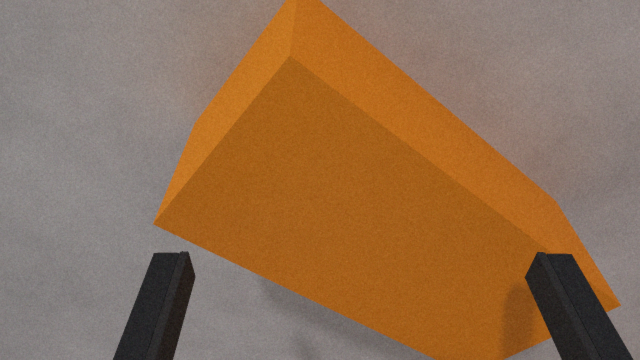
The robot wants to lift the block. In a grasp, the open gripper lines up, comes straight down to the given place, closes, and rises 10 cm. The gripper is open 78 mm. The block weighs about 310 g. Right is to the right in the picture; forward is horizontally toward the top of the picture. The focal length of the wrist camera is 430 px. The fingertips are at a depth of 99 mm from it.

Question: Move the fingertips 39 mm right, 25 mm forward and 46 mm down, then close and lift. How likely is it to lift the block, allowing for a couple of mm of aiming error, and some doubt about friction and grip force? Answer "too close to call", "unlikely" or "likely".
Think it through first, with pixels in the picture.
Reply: Open fingertips: (354, 73) and (637, 74)
Their height above the table: 14 mm
Way in: a finger hits the block at (361, 157).
Answer: unlikely
